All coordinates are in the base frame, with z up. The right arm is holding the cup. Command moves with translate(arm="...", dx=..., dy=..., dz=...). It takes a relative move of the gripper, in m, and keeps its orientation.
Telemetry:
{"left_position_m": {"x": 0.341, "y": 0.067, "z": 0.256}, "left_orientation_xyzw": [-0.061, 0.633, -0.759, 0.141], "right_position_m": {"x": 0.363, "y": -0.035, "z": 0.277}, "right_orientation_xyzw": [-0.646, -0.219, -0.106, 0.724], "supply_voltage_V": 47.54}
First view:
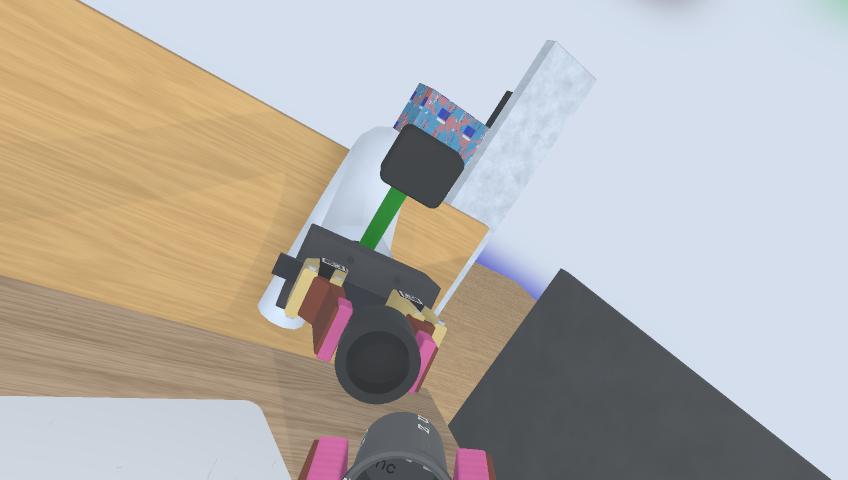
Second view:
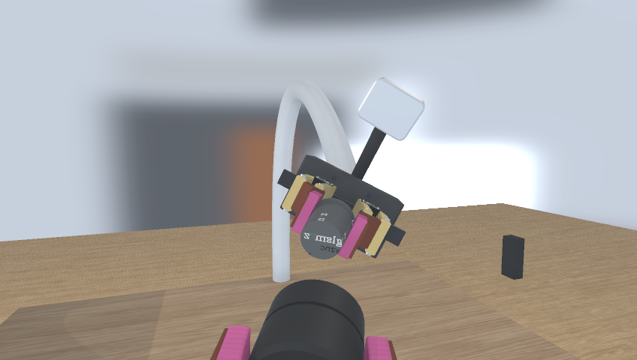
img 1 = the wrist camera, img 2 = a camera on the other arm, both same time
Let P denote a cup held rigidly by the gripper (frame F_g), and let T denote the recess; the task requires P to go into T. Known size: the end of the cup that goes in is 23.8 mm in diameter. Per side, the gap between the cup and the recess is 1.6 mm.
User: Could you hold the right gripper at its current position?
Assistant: translate(arm="right", dx=0.000, dy=0.000, dz=0.000)
